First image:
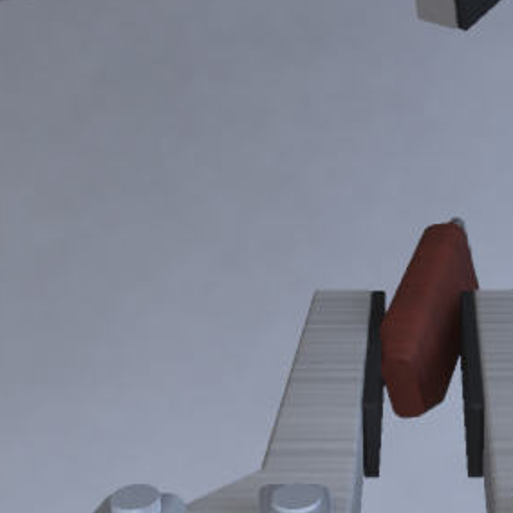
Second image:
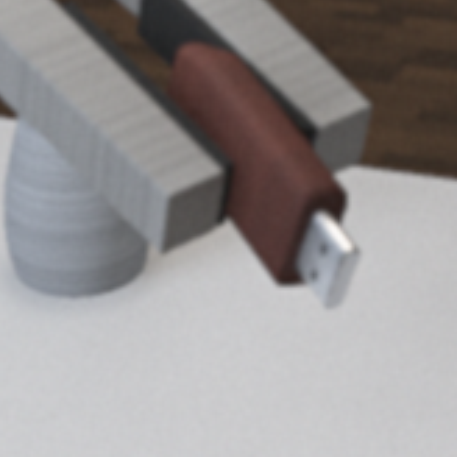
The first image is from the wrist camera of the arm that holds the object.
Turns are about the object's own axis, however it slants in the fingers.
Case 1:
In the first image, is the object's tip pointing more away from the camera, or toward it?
away

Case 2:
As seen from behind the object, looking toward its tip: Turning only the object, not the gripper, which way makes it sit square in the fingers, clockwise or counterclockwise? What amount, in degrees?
14.3° clockwise

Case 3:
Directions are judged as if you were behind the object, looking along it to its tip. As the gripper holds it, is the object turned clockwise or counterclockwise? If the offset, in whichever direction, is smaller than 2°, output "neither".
counterclockwise

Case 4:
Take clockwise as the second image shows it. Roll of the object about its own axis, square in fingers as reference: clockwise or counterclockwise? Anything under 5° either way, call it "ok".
clockwise
